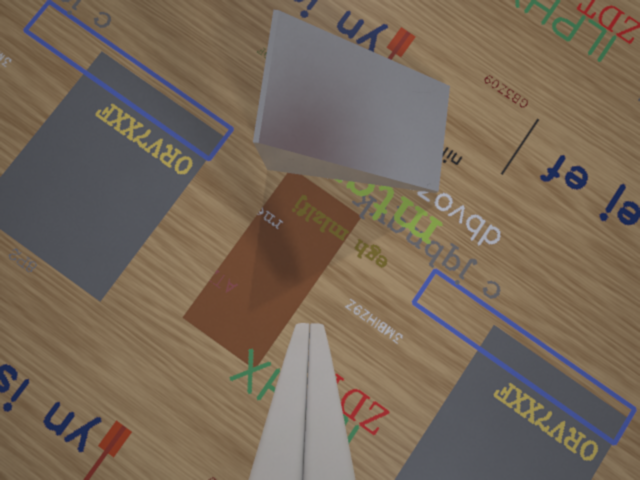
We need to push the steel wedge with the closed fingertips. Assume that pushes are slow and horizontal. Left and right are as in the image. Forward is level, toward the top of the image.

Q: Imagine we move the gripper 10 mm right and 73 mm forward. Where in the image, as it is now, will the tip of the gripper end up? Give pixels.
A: (332, 152)

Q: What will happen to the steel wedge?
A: It slides along with almost no turn.
